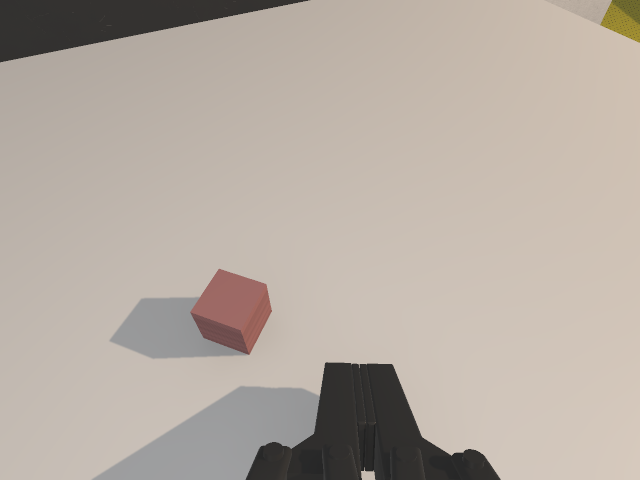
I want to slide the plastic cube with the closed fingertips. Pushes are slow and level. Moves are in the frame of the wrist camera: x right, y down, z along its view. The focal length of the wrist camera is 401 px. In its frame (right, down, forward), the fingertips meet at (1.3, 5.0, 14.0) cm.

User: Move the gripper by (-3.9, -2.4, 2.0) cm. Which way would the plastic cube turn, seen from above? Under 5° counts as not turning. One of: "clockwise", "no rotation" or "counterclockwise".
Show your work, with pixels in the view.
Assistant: The push goes from (358, 383) to (256, 305).
In the view, it goes mostly left.
The center of mass is at (234, 311).
The push's line passes above the center of mass.
Pushing left, above the center of mass, turns it counterclockwise.
Answer: counterclockwise

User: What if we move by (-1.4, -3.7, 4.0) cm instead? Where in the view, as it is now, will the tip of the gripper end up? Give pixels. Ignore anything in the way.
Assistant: (317, 268)
